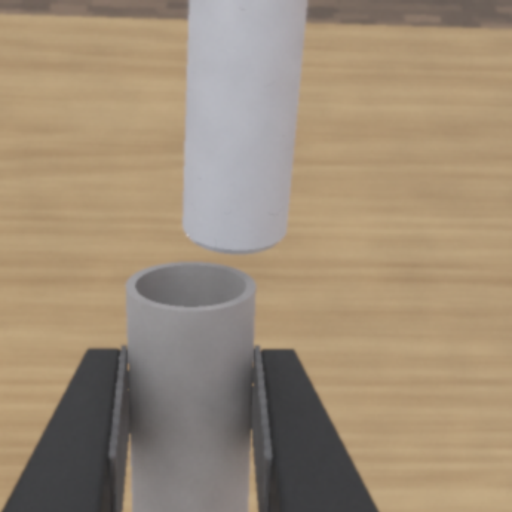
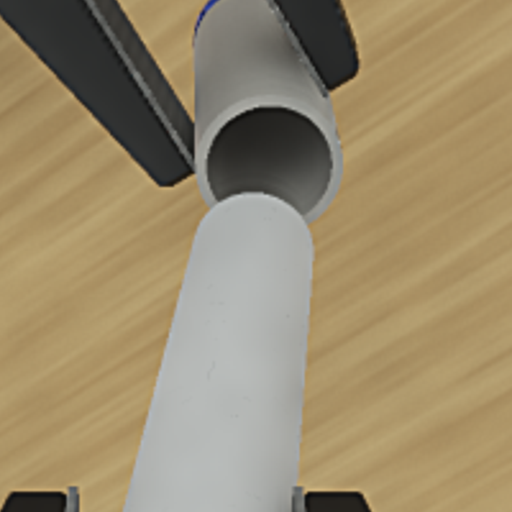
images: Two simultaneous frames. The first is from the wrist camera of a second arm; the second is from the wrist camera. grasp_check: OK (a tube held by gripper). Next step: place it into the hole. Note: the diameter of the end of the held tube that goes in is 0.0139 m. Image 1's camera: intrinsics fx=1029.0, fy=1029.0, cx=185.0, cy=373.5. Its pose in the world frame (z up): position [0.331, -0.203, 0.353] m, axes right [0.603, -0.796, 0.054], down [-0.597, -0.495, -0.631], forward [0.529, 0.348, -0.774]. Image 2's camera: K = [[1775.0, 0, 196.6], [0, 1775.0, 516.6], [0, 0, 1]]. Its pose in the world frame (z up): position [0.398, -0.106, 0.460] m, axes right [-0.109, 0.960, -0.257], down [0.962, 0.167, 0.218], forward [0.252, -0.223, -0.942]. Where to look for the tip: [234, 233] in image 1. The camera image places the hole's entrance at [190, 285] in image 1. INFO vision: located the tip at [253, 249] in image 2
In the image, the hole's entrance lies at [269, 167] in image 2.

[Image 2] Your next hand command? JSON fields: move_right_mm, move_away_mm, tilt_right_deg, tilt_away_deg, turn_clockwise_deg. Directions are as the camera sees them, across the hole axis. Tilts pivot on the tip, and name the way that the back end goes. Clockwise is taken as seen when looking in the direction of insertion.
{"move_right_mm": 2.7, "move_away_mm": -7.7, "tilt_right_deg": 4, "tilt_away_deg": 5, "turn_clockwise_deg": 0}
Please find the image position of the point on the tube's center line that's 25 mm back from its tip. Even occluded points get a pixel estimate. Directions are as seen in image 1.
[245, 45]
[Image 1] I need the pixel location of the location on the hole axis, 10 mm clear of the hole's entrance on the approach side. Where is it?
[190, 211]
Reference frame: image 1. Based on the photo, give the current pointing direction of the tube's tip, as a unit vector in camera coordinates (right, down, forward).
[-0.03, 0.83, 0.55]
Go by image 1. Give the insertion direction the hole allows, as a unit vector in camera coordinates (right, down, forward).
[0.00, 0.89, 0.45]
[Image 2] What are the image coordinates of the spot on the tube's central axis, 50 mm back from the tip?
[224, 424]
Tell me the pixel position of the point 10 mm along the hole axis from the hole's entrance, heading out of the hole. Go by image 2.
[272, 199]
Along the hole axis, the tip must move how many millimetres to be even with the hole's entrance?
5 mm
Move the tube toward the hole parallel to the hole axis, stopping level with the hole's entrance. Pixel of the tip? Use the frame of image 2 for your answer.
[252, 231]
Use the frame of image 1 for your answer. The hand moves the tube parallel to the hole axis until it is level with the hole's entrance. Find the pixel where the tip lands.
[233, 269]
